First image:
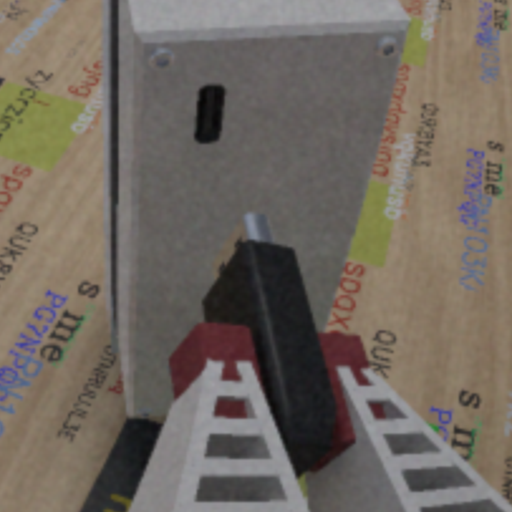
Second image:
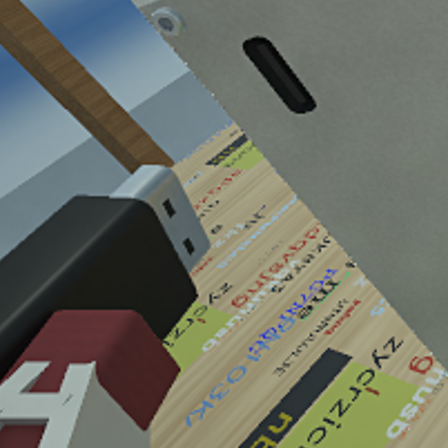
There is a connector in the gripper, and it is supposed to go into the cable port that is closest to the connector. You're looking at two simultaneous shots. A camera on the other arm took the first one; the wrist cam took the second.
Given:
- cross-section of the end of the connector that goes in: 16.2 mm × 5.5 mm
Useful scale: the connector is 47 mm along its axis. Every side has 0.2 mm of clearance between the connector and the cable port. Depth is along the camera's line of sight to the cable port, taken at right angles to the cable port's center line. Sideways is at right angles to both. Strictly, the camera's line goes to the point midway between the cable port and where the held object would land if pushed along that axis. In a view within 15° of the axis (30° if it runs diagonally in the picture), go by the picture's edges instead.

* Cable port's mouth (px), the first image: (209, 114)
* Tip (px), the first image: (239, 242)
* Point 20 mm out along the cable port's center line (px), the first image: (227, 178)
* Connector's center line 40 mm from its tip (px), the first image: (278, 426)
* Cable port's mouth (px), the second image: (280, 76)
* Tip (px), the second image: (177, 208)
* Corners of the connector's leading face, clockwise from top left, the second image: (135, 163), (173, 165), (215, 250), (181, 248)
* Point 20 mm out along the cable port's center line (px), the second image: (227, 138)
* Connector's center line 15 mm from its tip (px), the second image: (107, 283)
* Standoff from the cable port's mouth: 36 mm
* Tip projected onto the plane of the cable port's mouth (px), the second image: (282, 83)
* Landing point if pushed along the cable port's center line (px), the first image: (206, 119)
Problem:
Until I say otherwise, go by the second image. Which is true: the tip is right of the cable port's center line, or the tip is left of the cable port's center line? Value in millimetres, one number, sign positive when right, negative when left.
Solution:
+1
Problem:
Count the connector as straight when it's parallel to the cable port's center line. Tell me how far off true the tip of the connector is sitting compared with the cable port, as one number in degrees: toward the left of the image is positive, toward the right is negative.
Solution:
-3°
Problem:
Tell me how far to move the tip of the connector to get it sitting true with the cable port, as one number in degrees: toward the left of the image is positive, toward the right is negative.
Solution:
3°
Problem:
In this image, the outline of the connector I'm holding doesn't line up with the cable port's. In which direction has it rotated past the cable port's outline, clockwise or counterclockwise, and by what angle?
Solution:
Clockwise, 20°.
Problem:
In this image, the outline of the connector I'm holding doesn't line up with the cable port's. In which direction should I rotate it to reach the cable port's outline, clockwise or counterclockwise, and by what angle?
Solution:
Counterclockwise, 20°.
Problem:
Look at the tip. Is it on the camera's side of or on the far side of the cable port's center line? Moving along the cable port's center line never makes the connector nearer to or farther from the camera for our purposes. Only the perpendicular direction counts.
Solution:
Far side
